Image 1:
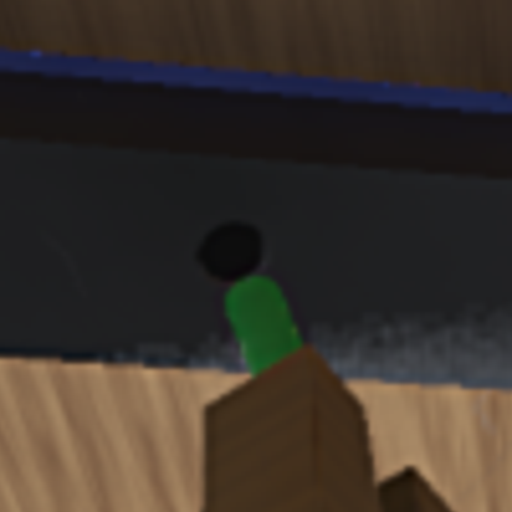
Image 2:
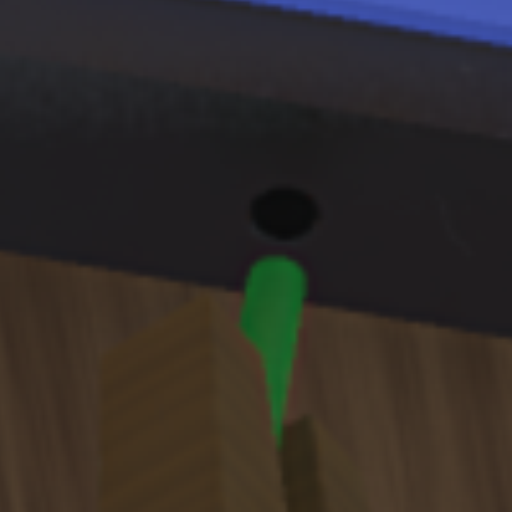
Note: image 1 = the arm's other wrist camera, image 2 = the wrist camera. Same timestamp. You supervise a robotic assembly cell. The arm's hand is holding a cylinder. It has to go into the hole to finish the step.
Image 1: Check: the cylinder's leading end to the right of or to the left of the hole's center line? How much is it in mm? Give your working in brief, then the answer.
Tip at x=253, y=299, hole at x=232, y=254
Gap along the axis ≈ 8.3 mm
Pushed straight in, it lands at x=238, y=250
Its miss has a component of 6.6 px to the right
Scale that way ≈ 12.2 px/mm
Offset = 6.6 / 12.2 = 0.5 mm
Final answer: 0.5 mm right
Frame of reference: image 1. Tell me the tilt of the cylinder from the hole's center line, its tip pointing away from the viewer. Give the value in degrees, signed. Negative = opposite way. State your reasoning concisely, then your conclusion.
Tip at x=253, y=299
10 mm back along its center line: x=285, y=381
If it were straight, that would be at x=273, y=365
The difference has a component of 19.6 px away from the viewer
At about 11.5 px/mm, that's 19.6 / 11.5 = 1.7 mm
Its rear end leans asin(1.7 / 10) = 10° that way, so its tip points toward the viewer
Final answer: -10
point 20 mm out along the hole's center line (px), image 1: x=270, y=381
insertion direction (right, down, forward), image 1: [-0.10, -0.42, 0.90]
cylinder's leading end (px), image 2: x=277, y=282
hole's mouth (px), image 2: x=284, y=216
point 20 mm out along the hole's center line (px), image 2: x=282, y=377
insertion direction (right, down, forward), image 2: [0.10, -0.55, 0.83]
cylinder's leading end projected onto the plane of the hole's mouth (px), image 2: x=278, y=219
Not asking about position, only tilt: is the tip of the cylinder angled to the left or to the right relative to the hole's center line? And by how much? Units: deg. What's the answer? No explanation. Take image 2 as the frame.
5 degrees right
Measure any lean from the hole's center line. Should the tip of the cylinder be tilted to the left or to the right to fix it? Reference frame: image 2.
The tip should be tilted to the left.
